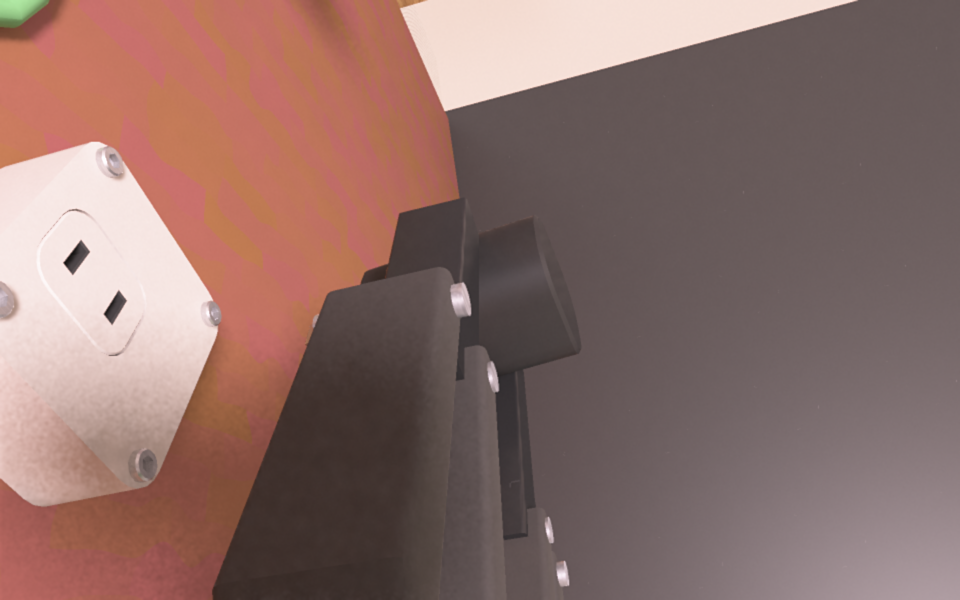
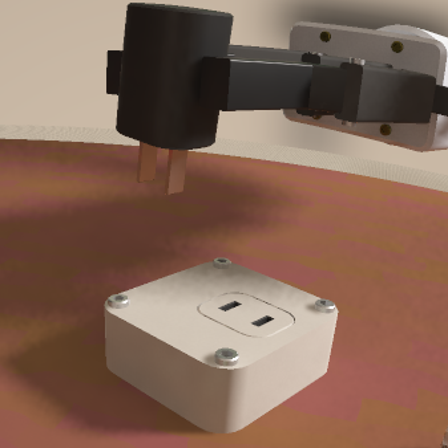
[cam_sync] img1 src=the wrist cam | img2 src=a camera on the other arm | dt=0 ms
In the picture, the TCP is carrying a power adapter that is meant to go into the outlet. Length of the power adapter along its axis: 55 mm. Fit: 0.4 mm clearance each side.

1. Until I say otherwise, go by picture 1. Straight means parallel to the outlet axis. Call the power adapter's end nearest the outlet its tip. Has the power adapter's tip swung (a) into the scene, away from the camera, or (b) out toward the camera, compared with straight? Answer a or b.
a
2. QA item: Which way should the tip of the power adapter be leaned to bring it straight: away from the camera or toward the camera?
The tip should be leaned 3° toward the camera.
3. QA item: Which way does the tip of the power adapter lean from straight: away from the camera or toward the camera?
The tip leans 3° away from the camera.
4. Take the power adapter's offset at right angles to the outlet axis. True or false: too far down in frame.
True
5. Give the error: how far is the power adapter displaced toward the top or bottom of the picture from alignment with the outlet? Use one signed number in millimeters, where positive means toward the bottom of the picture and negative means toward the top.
+26 mm
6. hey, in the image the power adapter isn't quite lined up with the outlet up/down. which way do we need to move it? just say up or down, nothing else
up
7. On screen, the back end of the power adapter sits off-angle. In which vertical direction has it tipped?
Up
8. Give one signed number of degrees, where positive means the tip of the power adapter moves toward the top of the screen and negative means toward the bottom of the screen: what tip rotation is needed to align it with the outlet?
5
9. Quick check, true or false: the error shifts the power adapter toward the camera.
False
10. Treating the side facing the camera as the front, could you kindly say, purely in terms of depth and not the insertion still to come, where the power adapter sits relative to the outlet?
Behind it
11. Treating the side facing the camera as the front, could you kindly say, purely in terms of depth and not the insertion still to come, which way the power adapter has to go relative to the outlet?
Toward the front
